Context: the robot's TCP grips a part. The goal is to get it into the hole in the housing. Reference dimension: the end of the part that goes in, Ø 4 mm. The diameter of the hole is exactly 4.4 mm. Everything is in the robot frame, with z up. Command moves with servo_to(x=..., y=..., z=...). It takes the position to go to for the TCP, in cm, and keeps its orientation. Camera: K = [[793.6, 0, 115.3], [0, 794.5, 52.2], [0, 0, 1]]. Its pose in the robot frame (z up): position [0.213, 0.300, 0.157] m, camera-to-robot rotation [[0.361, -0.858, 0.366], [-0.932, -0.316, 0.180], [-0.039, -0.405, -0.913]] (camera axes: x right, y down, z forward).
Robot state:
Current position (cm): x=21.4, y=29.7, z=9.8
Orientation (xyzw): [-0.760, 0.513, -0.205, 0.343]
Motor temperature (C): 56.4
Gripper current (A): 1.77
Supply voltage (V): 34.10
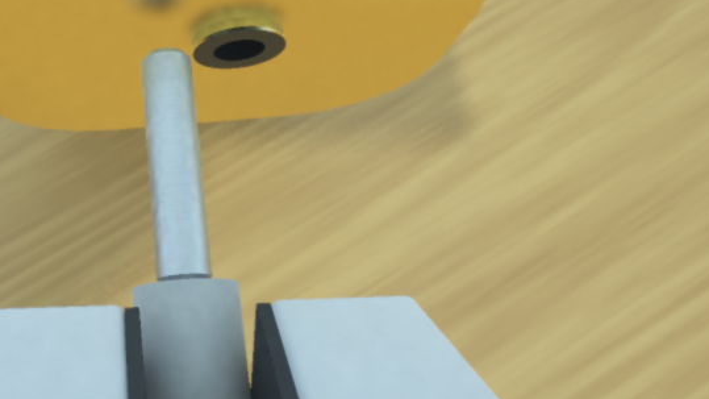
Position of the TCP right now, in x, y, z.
x=21.4, y=29.7, z=9.8

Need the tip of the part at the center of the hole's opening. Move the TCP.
servo_to(x=21.8, y=29.2, z=9.5)
